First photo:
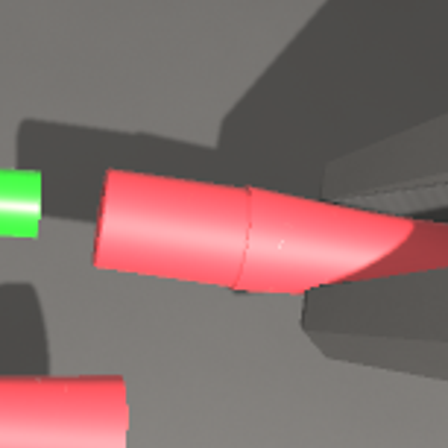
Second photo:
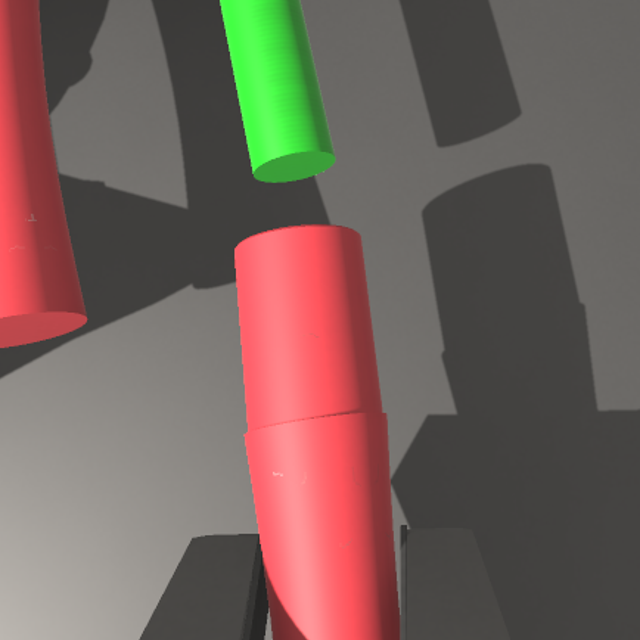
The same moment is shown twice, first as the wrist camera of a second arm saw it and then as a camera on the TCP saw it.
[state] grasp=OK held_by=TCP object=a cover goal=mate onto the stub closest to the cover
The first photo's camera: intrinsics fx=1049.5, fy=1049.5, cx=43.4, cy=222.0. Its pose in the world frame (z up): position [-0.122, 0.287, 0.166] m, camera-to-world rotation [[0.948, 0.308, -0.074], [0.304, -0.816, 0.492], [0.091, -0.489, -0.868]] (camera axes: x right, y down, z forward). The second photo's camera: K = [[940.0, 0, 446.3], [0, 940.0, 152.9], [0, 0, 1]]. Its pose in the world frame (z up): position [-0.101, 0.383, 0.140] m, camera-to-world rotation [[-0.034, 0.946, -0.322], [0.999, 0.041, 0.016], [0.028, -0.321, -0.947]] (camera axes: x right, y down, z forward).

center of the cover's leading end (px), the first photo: [99, 217]
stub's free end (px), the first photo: [38, 204]
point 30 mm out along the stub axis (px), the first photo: [234, 218]
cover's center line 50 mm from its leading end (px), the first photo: [429, 265]
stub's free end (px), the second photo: [294, 167]
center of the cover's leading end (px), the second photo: [298, 242]
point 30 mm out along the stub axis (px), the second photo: [346, 414]
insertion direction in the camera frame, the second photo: [-0.24, -0.92, 0.30]
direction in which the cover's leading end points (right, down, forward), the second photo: [-0.15, -0.93, 0.34]
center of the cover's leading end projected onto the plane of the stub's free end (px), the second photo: [283, 170]
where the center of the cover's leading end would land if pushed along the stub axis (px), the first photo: [37, 212]

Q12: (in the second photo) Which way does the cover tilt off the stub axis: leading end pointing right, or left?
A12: right

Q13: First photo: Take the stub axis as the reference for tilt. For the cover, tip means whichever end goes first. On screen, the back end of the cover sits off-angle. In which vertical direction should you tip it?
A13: Up

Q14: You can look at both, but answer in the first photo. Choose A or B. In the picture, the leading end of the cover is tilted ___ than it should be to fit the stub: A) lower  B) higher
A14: B
